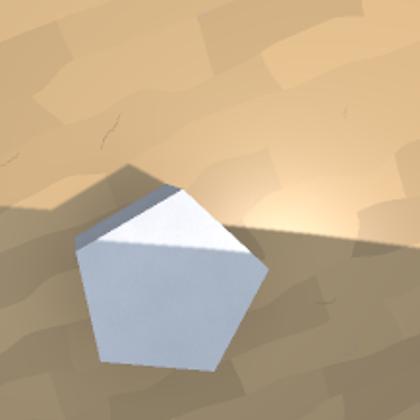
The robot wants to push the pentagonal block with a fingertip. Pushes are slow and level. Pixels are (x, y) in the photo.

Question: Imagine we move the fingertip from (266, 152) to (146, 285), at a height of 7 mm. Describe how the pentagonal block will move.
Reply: It slides along with almost no turn.
